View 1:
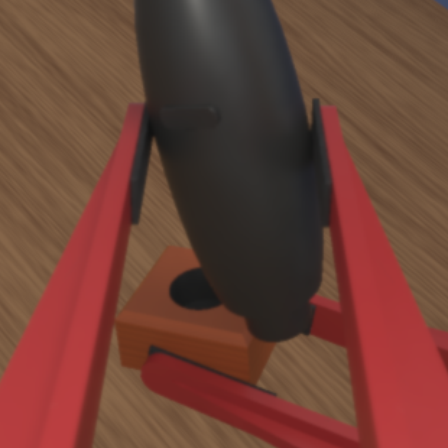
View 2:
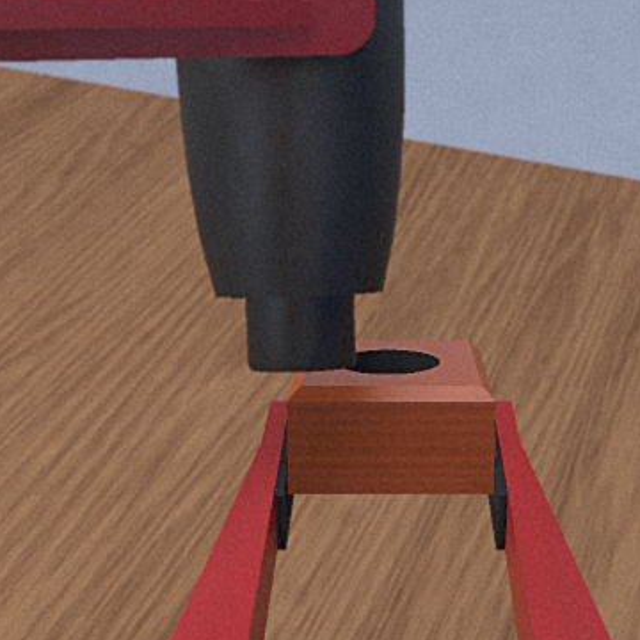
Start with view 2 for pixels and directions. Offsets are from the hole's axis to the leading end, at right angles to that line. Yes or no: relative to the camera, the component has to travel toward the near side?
No
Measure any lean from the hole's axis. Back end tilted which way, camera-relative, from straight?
Away from the camera.
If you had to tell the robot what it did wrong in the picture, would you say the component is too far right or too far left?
I'd say it's too far left.
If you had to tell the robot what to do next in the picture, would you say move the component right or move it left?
I'd say move it right.
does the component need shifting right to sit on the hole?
yes
